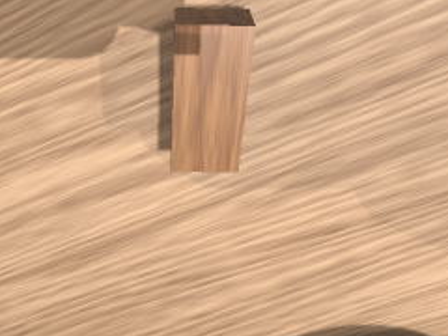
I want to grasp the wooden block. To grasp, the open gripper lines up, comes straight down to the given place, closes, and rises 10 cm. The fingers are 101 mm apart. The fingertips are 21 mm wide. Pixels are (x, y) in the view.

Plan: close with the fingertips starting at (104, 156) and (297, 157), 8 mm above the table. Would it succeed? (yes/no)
yes
